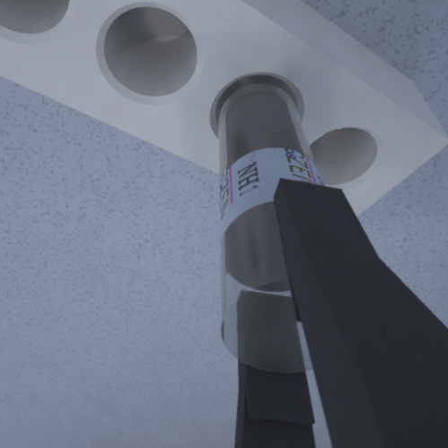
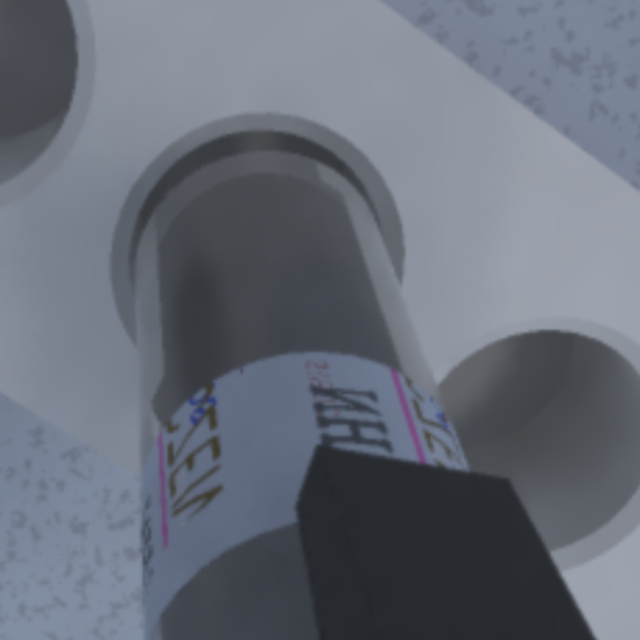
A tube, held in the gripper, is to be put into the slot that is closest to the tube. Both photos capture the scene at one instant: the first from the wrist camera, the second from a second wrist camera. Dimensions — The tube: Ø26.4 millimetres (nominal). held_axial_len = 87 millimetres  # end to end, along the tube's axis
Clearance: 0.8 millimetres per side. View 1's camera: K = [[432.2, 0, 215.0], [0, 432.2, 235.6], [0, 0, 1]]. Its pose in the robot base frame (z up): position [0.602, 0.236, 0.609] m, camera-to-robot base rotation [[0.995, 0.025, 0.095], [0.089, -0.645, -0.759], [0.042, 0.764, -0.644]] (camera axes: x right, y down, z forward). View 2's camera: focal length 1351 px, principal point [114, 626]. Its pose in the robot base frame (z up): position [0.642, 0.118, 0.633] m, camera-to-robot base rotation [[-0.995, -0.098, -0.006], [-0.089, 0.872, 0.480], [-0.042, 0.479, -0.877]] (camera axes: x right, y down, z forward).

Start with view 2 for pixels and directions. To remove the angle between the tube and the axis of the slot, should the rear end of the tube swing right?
no
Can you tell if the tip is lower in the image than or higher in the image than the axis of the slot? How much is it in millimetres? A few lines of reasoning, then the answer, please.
Tip at [257, 269], slot at [256, 267]
Gap along the axis ≈ 2.5 mm
Pushed straight in, it lands at [256, 264]
Its miss has a component of 3.7 px up in the image
Scale that way ≈ 9.24 px/mm
Offset = 3.7 / 9.24 = 0.4 mm
Final answer: higher, 0.4 mm
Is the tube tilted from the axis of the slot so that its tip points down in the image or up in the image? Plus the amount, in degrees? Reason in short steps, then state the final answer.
Tip at [257, 269]
30 mm back along its center line: [284, 412]
If it were straight, that would be at [274, 354]
The difference has a component of 60.0 px down in the image
At about 10.85 px/mm, that's 60.0 / 10.85 = 5.5 mm
Its rear end leans asin(5.5 / 30) = 11° that way, so its tip points up in the image
Final answer: up, 11 degrees
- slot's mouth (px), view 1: [256, 116]
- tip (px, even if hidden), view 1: [257, 121]
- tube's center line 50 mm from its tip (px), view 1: [273, 208]
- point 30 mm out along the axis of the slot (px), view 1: [267, 175]
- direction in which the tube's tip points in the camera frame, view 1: [0.00, -0.63, 0.77]
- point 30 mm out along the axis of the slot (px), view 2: [273, 350]
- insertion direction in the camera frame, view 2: [0.04, -0.48, 0.88]
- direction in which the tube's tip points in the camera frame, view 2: [0.00, -0.63, 0.77]
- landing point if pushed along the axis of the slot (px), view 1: [256, 117]
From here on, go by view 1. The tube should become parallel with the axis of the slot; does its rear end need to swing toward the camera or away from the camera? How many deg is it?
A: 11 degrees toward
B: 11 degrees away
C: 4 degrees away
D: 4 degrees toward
B
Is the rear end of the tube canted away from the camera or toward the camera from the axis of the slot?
toward
